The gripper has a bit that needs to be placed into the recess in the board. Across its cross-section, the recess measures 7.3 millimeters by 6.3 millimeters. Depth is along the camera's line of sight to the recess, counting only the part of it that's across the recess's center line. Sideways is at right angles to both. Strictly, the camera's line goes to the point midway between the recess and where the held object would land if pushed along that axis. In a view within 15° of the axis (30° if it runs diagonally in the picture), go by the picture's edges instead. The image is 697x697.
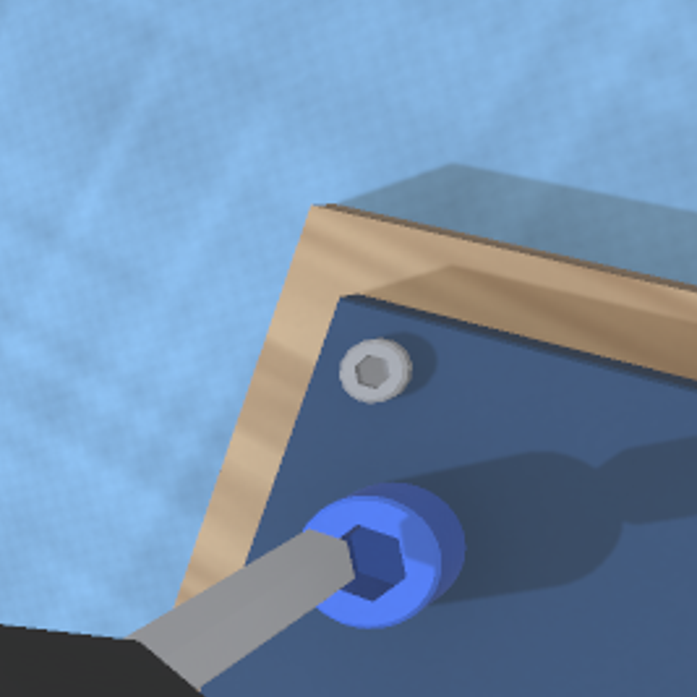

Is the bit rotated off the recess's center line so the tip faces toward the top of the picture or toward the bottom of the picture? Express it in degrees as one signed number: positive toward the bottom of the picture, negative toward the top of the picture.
-1
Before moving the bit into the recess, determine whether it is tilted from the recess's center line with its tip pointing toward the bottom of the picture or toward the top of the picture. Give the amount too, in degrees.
1° up
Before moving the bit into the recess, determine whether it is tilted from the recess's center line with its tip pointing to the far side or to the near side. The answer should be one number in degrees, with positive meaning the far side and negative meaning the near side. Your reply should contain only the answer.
-2
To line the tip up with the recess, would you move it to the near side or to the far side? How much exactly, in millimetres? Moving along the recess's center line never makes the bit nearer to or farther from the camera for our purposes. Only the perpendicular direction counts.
1.4 mm to the near side
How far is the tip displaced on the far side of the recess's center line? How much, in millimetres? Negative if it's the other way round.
1.4
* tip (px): (318,563)
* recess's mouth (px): (365,563)
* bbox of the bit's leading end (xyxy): [282, 529, 355, 597]
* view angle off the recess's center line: 18°
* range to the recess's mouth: 16.6 cm
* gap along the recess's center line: 5.6 mm
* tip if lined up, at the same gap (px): (346,574)
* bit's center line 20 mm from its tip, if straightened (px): (240,607)
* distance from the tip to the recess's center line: 2.5 mm
